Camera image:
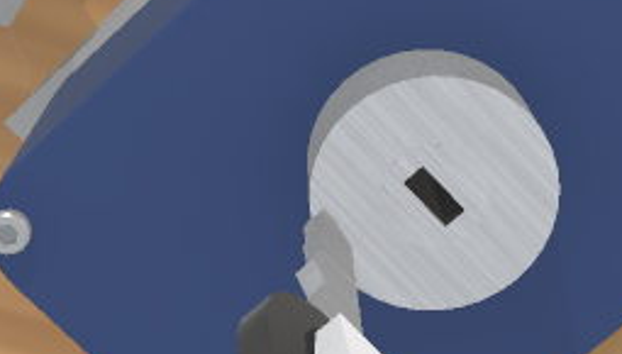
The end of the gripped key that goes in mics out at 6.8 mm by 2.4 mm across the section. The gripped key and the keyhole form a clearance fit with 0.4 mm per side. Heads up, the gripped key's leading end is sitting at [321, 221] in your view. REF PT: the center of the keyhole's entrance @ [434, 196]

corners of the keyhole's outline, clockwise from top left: [402, 182], [422, 165], [465, 210], [445, 226]
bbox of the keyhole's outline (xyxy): [402, 165, 465, 226]
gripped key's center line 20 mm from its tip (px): [327, 304]
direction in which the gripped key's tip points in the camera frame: [0.00, -0.26, 0.96]
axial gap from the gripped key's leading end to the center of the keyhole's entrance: 8 mm
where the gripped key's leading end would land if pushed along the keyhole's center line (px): [319, 194]
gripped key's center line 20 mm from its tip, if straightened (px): [327, 304]

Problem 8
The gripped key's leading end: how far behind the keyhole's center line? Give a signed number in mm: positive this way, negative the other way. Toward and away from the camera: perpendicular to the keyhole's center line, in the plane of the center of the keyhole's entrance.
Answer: -3

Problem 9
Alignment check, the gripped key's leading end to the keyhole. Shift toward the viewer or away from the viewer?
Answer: away

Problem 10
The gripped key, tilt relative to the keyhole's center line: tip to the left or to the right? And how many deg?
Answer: 0 deg
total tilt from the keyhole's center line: 0 deg
